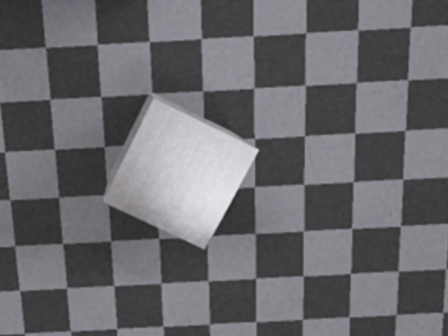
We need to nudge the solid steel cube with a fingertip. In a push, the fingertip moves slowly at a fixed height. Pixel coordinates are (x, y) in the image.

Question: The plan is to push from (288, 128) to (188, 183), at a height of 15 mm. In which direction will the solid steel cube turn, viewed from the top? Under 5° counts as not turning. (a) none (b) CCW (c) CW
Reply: c

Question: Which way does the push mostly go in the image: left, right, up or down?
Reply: left
